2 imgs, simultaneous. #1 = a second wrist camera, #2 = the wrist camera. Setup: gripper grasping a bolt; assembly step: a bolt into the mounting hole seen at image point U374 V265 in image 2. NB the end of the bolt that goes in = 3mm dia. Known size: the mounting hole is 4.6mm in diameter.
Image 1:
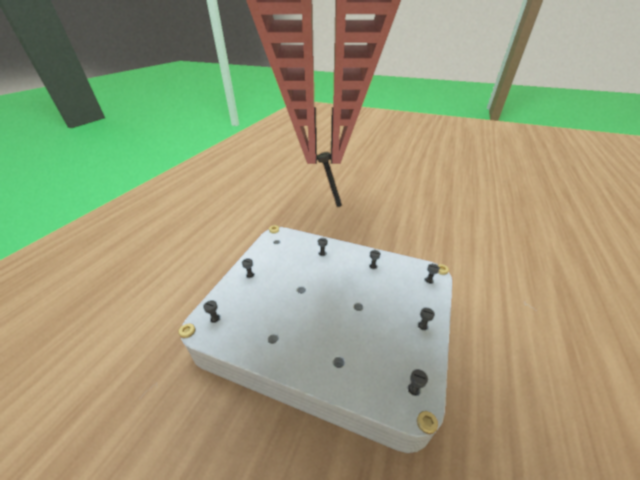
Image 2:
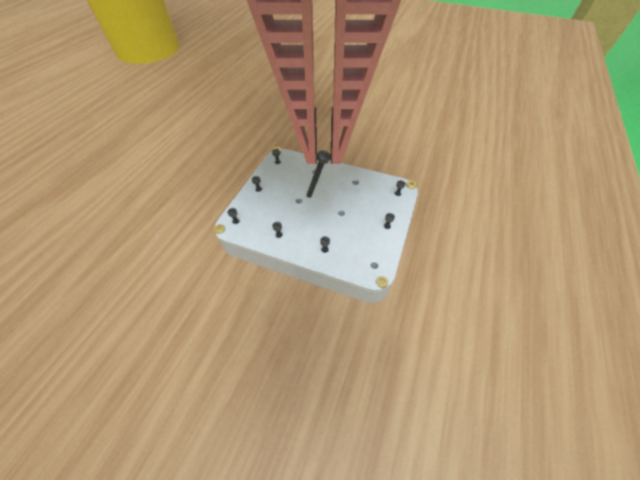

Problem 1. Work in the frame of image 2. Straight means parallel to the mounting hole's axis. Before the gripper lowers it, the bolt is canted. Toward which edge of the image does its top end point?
Right

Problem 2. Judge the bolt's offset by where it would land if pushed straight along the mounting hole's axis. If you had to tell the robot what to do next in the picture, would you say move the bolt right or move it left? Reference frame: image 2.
I'd say move it right.

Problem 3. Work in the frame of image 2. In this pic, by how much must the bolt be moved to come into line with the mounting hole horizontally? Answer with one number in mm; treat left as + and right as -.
-36 mm

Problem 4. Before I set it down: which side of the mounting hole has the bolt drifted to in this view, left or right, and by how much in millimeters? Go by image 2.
Left, 36 millimeters

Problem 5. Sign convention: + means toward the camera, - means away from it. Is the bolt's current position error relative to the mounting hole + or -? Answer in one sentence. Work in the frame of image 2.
The error is -.

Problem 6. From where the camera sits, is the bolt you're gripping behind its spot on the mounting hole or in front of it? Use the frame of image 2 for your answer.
Behind
